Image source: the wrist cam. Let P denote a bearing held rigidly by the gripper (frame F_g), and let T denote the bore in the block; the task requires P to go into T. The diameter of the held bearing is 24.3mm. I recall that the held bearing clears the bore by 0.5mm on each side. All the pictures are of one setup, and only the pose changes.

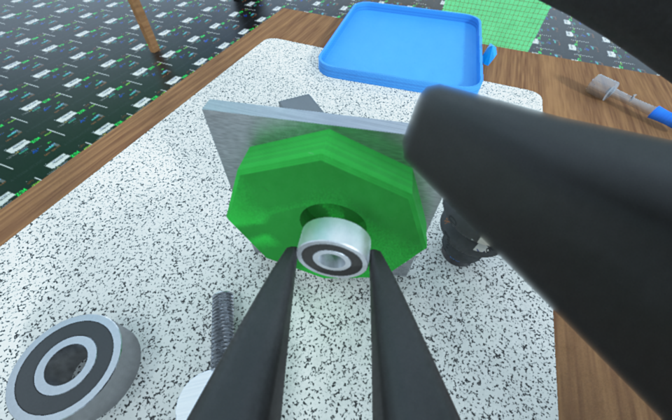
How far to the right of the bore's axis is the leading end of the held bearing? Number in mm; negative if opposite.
2.1
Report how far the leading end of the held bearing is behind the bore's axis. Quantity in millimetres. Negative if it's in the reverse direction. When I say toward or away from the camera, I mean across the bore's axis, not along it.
-2.7
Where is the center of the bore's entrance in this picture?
(332, 225)
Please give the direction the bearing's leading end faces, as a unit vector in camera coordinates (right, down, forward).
[0.17, -0.77, 0.61]

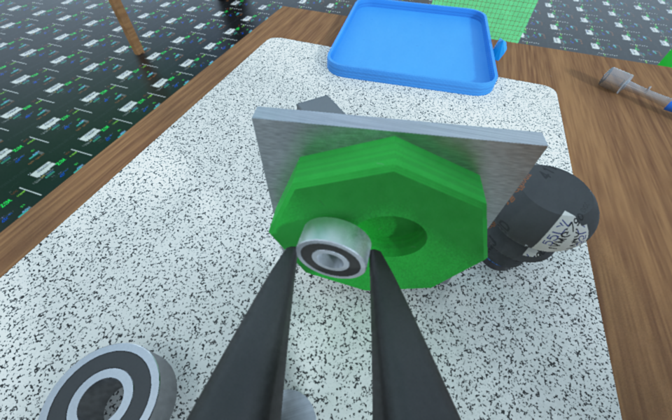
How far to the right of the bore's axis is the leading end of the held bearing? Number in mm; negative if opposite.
-17.9
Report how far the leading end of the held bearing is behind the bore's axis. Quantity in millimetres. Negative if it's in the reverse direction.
0.7
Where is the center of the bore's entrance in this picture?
(389, 238)
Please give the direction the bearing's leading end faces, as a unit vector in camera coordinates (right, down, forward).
[0.25, -0.76, 0.59]
